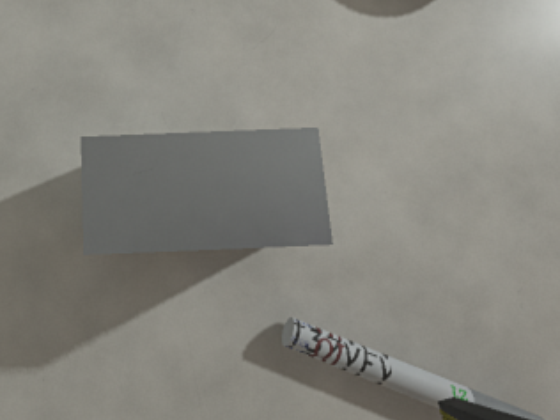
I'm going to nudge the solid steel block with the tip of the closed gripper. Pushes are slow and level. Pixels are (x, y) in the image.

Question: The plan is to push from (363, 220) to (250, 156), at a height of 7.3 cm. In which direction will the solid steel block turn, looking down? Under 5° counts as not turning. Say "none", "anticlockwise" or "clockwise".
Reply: anticlockwise

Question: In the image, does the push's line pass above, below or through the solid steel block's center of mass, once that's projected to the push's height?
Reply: Above it

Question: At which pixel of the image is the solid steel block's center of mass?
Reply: (191, 196)

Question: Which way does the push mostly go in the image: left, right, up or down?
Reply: left
